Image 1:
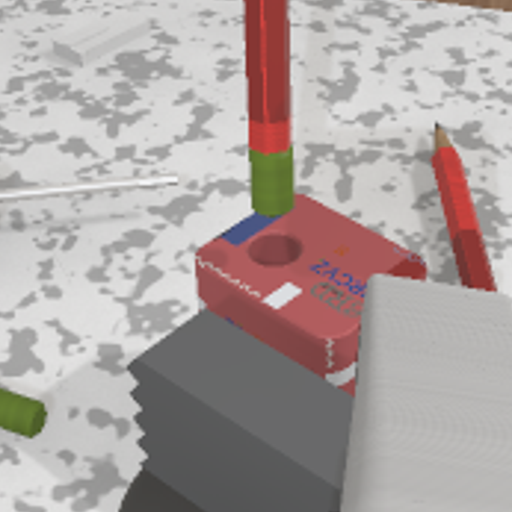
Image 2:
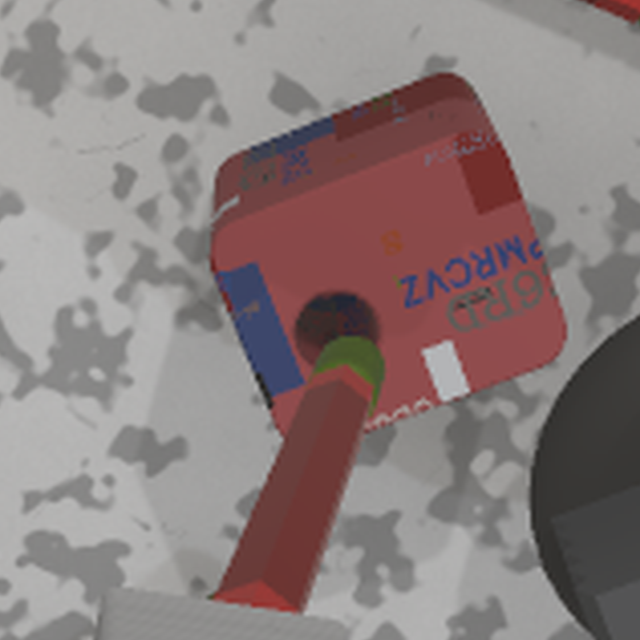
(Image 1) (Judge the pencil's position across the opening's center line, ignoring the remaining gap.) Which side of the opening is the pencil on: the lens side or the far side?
the lens side
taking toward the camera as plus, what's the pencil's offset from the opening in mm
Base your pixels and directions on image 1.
+2 mm
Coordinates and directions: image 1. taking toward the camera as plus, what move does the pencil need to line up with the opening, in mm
-2 mm
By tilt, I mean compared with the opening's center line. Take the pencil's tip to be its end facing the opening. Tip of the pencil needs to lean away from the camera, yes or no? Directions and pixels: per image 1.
Yes
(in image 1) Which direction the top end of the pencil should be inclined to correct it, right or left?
It should be inclined to the right.
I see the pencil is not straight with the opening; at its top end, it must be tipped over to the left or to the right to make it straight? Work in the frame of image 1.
It must be tipped to the right.
